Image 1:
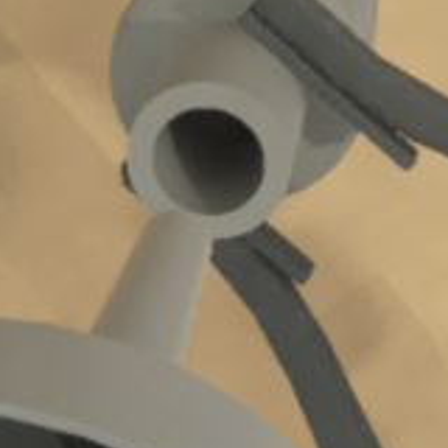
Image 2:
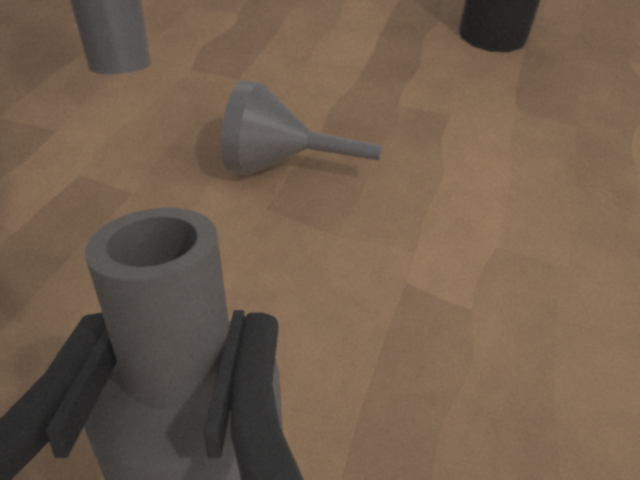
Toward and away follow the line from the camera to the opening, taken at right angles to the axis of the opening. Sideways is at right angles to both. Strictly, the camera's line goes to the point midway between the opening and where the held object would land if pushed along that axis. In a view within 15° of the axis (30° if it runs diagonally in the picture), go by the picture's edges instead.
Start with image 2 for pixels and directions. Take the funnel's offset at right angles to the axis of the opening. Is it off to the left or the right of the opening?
right
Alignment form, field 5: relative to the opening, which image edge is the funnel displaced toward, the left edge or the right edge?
Right edge
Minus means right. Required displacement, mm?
0.7 mm
